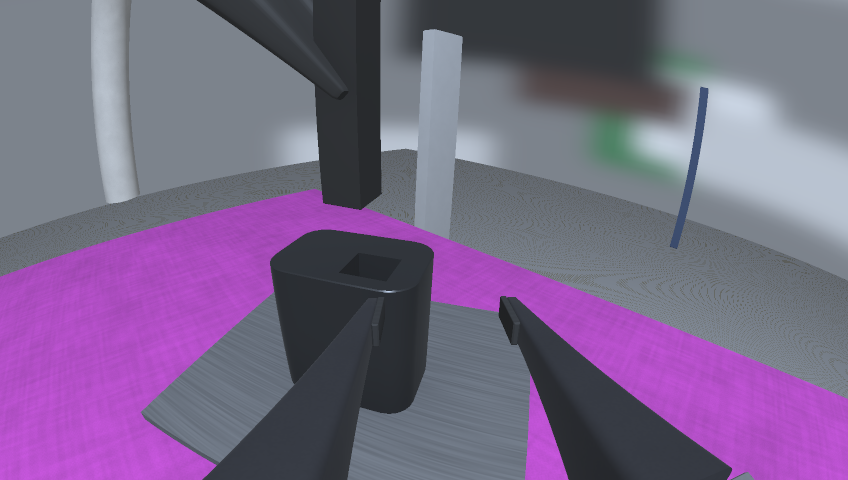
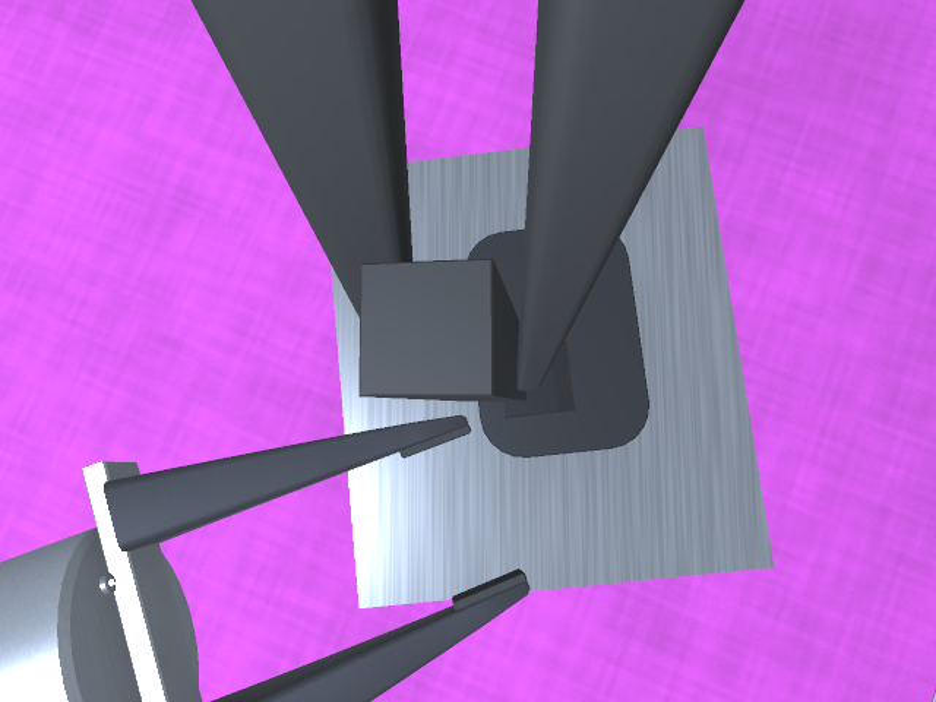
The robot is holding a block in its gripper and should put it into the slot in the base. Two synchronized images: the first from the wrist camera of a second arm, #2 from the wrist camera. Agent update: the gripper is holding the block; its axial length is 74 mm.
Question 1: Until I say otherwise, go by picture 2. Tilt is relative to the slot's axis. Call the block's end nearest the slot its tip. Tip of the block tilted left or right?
Right
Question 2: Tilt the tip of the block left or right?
Left
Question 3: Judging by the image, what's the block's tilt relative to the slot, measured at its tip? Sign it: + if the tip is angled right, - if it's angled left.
6.2°
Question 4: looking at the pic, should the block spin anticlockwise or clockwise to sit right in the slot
anticlockwise
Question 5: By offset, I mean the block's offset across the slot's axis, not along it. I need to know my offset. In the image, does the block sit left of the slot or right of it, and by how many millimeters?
Left of it, 12 mm
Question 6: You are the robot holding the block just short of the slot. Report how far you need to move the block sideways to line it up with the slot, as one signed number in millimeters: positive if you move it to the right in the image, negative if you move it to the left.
+12 mm
